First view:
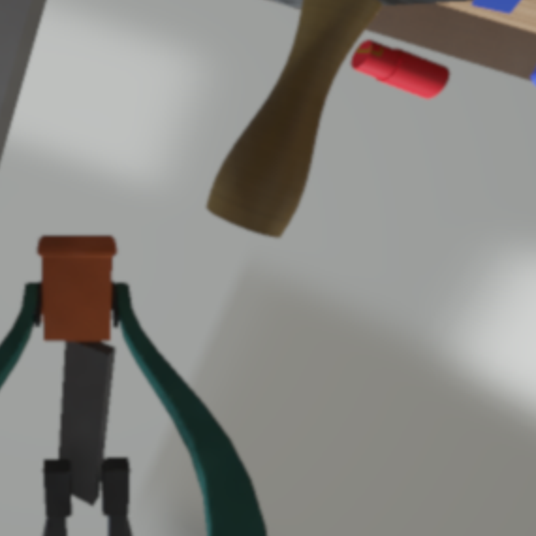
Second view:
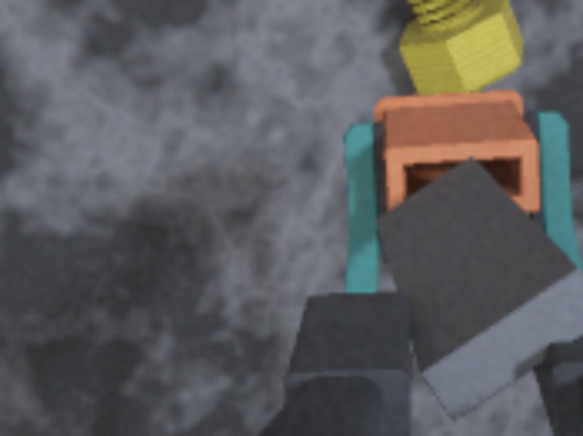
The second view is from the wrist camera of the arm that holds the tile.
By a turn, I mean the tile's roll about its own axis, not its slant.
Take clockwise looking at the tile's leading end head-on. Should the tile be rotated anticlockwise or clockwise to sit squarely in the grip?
Anticlockwise

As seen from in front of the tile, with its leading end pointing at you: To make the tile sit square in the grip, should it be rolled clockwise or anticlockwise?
Anticlockwise

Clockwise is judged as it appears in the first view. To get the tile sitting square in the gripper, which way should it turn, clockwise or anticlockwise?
Anticlockwise
